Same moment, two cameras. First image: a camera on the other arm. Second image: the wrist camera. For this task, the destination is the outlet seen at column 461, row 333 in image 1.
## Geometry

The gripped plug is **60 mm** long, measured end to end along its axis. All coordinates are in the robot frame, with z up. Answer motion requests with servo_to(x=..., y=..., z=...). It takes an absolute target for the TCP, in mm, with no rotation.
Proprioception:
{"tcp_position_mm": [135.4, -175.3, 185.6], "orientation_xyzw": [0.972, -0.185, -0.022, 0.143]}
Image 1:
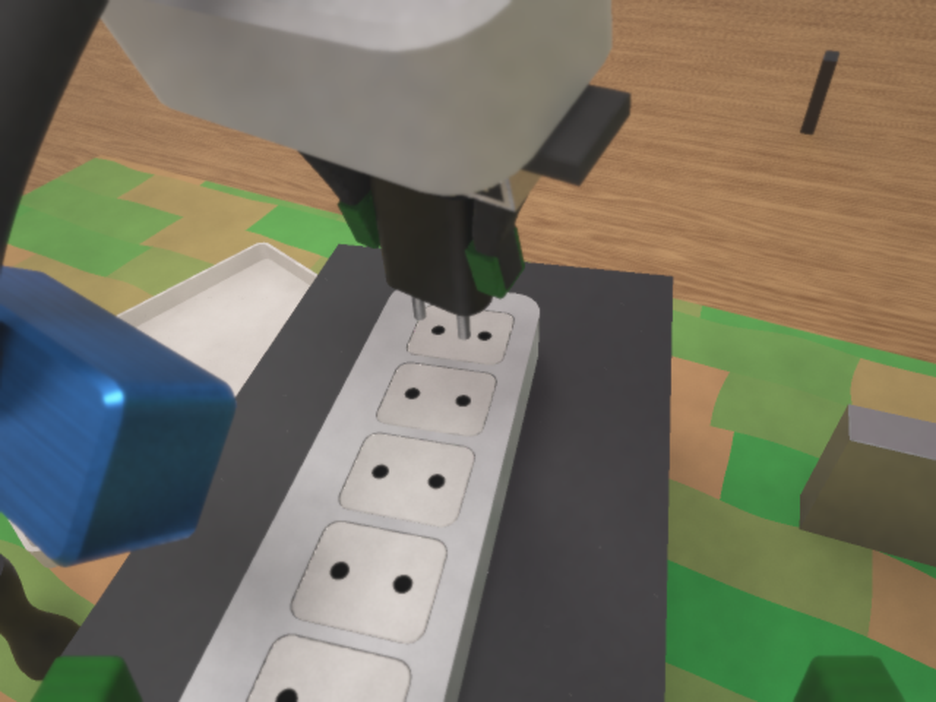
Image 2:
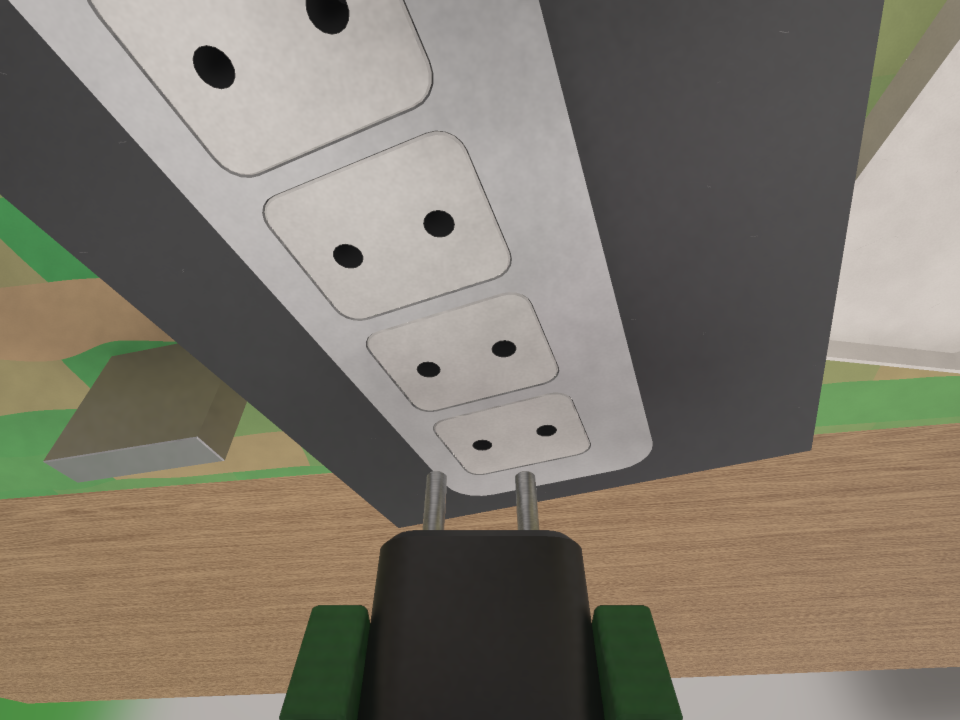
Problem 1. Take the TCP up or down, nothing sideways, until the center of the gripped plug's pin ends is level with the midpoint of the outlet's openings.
servo_to(x=135.4, y=-175.3, z=161.3)

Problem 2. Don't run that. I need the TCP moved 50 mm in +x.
servo_to(x=185.4, y=-175.3, z=185.6)
